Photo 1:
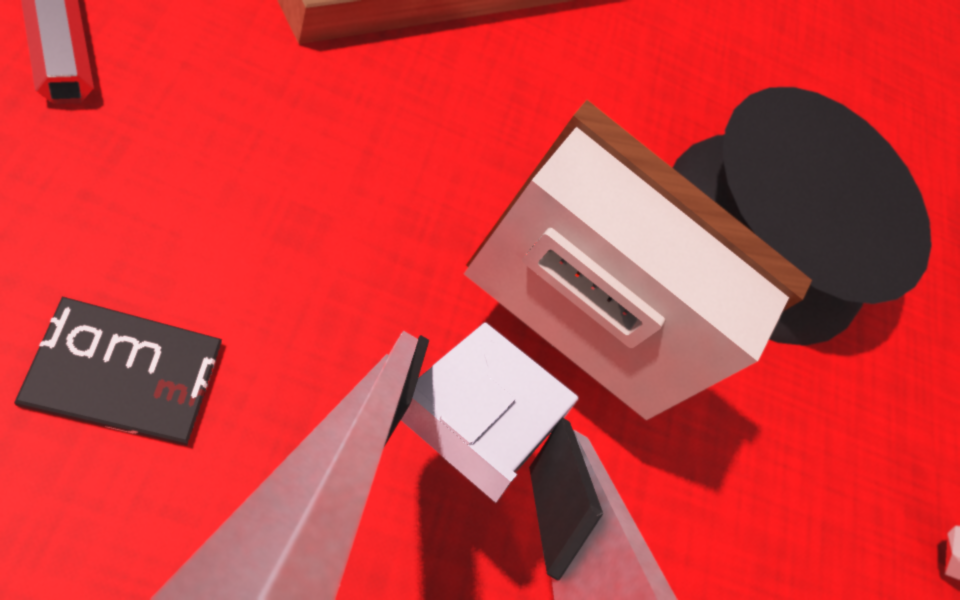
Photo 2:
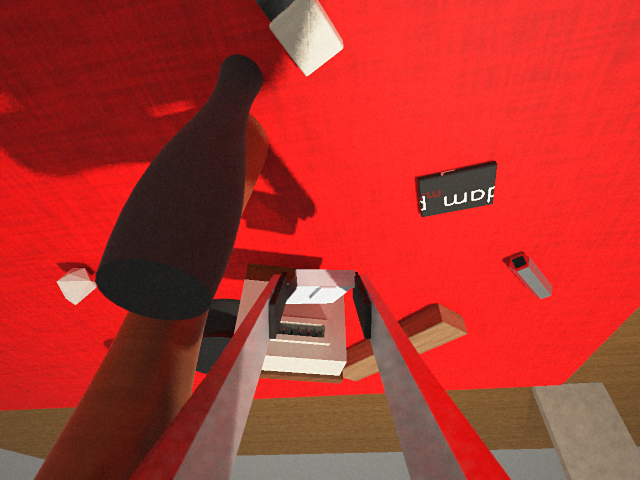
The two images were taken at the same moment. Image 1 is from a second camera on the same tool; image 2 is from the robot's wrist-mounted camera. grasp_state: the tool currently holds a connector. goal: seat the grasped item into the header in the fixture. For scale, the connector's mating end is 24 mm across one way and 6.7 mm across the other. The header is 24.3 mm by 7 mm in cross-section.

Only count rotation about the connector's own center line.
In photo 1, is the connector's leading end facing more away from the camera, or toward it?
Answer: away
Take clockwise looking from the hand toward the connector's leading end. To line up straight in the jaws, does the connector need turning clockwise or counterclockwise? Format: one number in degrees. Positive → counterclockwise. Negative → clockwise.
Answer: -6.2
